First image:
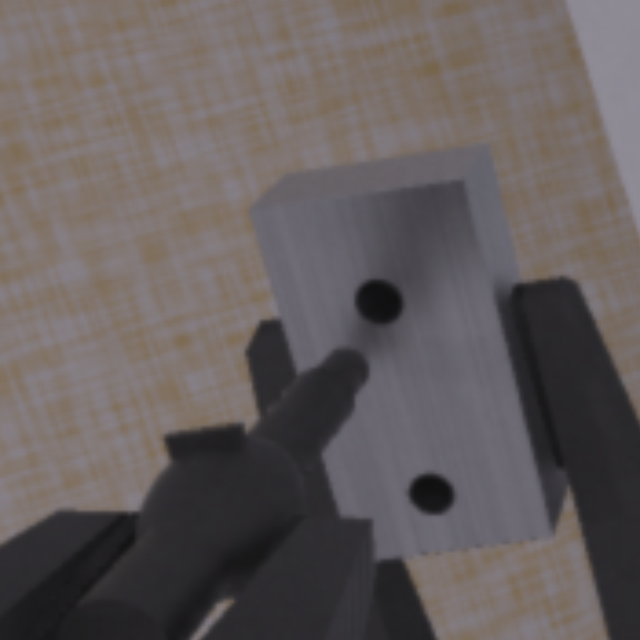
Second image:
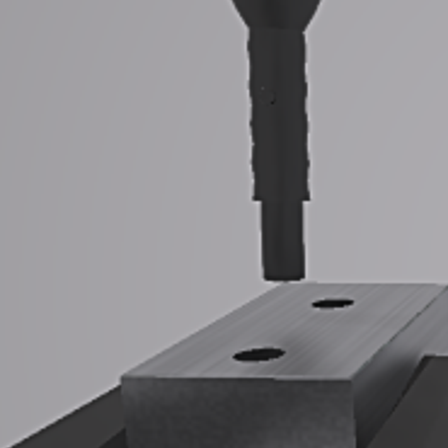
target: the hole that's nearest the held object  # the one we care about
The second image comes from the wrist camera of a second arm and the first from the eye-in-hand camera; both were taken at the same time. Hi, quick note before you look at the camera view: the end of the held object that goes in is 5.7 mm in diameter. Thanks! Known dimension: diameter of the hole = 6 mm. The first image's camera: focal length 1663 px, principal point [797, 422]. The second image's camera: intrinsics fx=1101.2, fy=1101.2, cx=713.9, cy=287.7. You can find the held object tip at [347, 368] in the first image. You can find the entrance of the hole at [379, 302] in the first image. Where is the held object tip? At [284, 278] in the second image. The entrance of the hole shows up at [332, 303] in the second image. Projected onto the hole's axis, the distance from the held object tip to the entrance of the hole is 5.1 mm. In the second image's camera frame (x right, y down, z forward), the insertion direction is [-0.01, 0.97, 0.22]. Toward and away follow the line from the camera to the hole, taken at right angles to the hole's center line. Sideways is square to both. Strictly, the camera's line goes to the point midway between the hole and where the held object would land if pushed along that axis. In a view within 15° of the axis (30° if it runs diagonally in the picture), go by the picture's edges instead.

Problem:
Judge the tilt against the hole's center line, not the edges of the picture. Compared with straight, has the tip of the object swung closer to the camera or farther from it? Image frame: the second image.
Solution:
closer
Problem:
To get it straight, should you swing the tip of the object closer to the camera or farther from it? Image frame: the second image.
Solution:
farther
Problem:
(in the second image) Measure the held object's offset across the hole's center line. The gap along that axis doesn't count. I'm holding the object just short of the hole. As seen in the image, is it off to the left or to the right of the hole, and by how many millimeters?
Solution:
To the left, 6.4 mm
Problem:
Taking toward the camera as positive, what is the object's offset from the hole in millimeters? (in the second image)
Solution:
4.3 mm
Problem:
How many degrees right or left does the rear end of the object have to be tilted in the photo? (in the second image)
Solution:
2.6° left.
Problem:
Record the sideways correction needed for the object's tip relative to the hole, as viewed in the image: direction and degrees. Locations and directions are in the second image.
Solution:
Right, 2.6°
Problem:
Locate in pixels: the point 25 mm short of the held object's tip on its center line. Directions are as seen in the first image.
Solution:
[288, 439]
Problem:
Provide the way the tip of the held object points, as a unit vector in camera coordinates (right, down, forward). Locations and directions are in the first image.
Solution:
[0.01, -0.34, 0.94]
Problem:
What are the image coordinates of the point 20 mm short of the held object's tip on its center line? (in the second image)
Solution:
[279, 138]
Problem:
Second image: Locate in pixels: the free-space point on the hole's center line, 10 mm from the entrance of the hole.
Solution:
[328, 237]
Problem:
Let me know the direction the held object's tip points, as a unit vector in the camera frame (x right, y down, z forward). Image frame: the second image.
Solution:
[-0.03, 0.99, 0.15]
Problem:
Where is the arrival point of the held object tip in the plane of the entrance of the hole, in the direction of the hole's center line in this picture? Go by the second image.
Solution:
[286, 313]
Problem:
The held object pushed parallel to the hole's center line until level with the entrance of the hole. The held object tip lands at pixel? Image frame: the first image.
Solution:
[357, 353]
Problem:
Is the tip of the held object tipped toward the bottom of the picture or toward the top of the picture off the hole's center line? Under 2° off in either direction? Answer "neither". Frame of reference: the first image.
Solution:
Down
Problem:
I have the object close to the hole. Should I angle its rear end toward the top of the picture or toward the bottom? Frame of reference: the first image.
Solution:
Bottom
